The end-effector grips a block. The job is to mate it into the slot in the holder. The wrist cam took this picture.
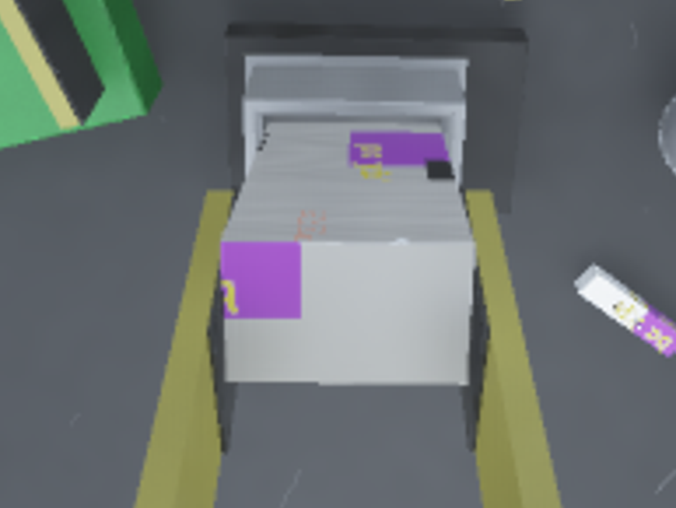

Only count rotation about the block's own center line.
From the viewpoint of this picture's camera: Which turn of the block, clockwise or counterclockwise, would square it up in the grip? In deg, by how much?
0°

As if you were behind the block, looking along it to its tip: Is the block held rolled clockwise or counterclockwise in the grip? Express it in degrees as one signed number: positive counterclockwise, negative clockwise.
0
